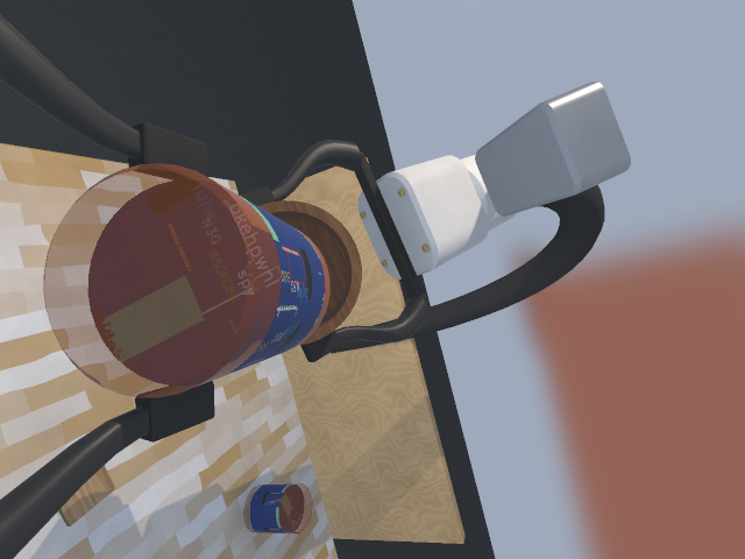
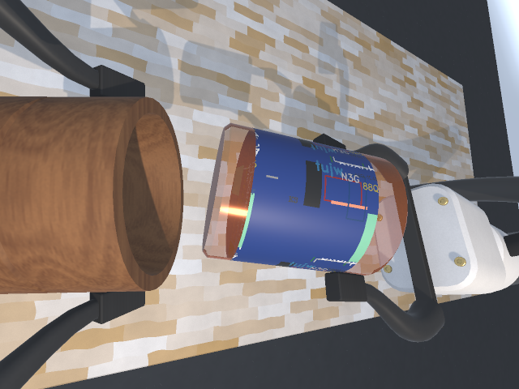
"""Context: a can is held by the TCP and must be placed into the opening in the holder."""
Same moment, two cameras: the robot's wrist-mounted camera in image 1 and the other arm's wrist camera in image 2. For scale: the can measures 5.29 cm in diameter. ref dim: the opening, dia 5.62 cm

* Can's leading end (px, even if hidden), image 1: (266, 288)
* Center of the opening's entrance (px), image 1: (289, 273)
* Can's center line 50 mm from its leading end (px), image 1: (194, 282)
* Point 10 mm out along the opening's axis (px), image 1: (287, 274)
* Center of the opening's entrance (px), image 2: (160, 194)
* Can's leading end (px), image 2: (212, 189)
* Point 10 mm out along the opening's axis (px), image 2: (188, 193)
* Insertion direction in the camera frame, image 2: [-1.00, 0.01, -0.03]
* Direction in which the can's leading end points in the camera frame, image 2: [-0.96, -0.17, -0.22]
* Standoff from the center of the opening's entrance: 17.5 mm
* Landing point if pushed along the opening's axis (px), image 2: (168, 189)
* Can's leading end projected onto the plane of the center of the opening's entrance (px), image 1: (272, 285)
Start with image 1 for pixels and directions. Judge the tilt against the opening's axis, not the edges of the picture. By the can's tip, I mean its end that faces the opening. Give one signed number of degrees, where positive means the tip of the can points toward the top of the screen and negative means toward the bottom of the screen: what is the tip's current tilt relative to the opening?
-4.9
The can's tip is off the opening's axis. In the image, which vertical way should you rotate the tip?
Up
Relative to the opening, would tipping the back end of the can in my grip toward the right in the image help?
Yes
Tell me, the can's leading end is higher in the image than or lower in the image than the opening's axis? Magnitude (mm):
Lower, 5.4 mm
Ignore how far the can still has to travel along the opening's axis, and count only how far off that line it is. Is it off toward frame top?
No
